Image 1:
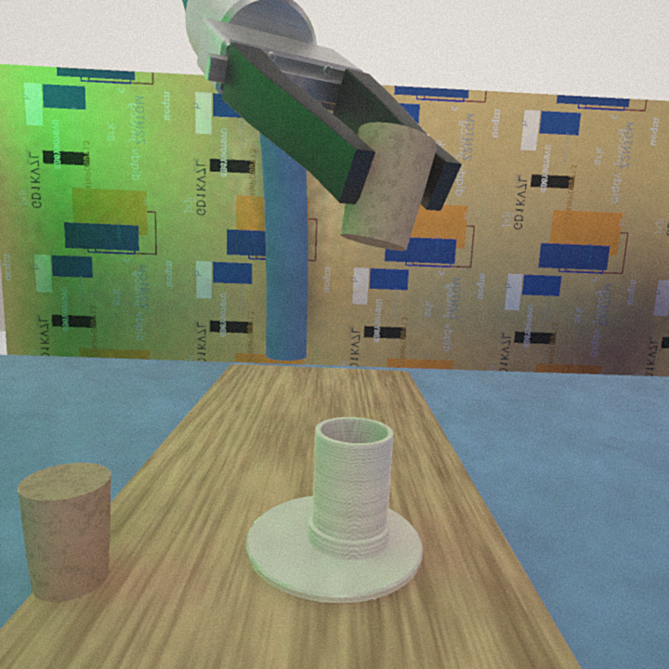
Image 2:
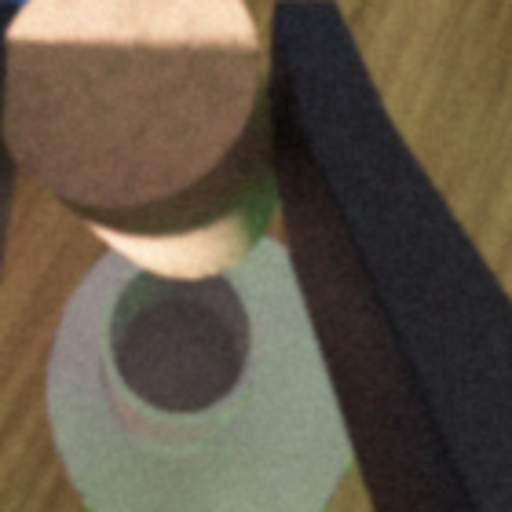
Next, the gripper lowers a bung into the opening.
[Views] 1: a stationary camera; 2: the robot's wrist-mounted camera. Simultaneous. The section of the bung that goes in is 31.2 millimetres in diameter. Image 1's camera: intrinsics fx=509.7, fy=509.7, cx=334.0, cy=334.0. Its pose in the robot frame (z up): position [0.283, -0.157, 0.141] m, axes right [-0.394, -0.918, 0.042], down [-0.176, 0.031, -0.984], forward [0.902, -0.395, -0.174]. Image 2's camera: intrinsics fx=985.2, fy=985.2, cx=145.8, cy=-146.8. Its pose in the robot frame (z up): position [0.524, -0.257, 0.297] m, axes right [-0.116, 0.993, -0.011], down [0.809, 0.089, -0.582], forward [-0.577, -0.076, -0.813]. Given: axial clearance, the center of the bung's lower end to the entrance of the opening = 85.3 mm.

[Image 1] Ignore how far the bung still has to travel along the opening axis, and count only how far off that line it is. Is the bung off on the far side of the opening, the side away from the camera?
No

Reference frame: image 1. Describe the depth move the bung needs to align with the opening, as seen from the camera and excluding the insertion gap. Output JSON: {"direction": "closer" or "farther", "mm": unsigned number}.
{"direction": "farther", "mm": 6.0}

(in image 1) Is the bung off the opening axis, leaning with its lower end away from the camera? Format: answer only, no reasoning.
No

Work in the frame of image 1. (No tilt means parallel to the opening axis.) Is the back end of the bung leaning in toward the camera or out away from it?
away

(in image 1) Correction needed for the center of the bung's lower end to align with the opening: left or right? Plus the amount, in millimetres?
Left, 3.9 mm

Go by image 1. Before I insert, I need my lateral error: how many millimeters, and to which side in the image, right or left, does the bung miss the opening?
3.9 mm, right

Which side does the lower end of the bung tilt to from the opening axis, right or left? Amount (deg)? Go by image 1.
Left, 10 degrees

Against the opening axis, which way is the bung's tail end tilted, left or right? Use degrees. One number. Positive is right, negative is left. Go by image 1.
+10

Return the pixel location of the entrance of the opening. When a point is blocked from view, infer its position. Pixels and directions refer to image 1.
(354, 430)

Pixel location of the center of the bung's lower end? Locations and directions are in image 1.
(373, 242)

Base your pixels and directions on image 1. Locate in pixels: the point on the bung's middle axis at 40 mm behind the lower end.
(395, 147)

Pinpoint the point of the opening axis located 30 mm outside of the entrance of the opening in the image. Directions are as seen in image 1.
(357, 366)

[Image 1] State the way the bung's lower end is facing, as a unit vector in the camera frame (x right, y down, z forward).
[-0.23, 0.97, 0.08]

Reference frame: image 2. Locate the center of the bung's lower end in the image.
(188, 181)

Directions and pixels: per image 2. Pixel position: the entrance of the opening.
(179, 333)

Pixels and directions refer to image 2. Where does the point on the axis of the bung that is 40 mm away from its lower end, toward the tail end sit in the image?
(130, 80)

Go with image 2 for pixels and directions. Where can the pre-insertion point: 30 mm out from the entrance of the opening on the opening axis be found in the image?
(182, 305)

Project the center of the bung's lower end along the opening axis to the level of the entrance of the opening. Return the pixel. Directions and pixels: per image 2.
(179, 298)

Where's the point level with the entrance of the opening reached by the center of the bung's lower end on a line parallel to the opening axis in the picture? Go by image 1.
(362, 435)
